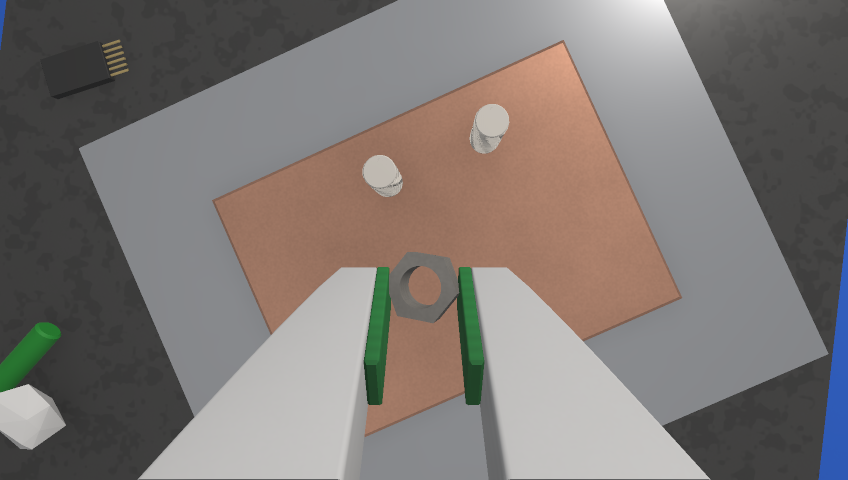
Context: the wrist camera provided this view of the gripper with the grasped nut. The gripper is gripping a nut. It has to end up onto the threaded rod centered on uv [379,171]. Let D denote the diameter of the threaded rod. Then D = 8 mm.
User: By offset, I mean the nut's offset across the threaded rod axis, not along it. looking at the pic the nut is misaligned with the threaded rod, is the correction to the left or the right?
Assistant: to the left
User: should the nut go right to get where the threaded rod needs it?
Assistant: no
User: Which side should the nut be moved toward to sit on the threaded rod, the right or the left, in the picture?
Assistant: left
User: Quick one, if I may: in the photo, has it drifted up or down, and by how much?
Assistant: Down, 25.0 mm
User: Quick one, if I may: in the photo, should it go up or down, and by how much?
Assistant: Up, 25.0 mm
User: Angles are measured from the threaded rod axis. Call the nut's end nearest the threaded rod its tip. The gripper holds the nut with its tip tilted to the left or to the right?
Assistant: The tip is tilted to the right.
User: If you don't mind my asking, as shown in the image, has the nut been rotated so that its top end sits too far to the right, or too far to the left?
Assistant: Its top end sits 11.6° too far to the left.
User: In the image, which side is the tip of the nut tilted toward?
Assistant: Right
